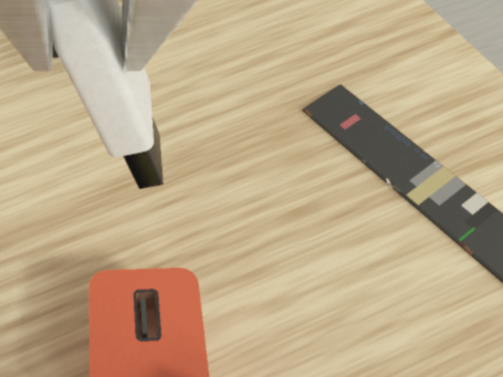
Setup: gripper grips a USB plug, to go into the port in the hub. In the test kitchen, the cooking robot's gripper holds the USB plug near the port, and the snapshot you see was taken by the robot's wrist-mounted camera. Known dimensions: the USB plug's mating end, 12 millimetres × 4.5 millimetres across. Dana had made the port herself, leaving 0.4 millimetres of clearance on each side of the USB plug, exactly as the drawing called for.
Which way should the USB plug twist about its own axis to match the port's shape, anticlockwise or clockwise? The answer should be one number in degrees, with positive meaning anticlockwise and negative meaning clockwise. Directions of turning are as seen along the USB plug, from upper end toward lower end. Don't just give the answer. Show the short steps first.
Across its lower end, its midline runs from (137, 163) to (161, 158)
Matched to the port, that would run from (137, 163) to (161, 158)
So it's rolled about 0°
Answer: 0

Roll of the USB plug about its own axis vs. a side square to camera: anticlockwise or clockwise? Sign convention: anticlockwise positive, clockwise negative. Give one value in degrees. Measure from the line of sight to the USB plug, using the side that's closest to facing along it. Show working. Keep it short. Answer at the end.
Across its lower end, its midline runs from (137, 163) to (161, 158)
Square to the camera, that would run from (138, 166) to (161, 156)
So it's rolled about 16° clockwise
Answer: -16

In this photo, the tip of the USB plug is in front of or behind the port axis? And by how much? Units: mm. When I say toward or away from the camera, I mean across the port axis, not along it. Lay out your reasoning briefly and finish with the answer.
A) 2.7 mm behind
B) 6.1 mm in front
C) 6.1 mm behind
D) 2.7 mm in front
Lower end at (149, 161), port at (147, 314)
Gap along the axis ≈ 79.7 mm
Pushed straight in, it lands at (148, 324)
Its miss has a component of 9.6 px toward the viewer
Scale that way ≈ 3.62 px/mm
Offset = 9.6 / 3.62 = 2.7 mm
Answer: D

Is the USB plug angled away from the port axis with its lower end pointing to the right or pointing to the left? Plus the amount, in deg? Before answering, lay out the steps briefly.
Lower end at (149, 161)
30 mm back along its center line: (96, 41)
If it were straight, that would be at (151, 47)
The difference has a component of 55.8 px to the left
At about 6.73 px/mm, that's 55.8 / 6.73 = 8.3 mm
Its upper end leans asin(8.3 / 30) = 16° that way, so its lower end points to the right
Answer: 16° right

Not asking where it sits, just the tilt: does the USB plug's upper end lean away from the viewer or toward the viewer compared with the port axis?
away

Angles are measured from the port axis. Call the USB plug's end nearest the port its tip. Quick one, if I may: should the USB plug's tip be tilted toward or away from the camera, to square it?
Away
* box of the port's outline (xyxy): [136, 291, 158, 338]
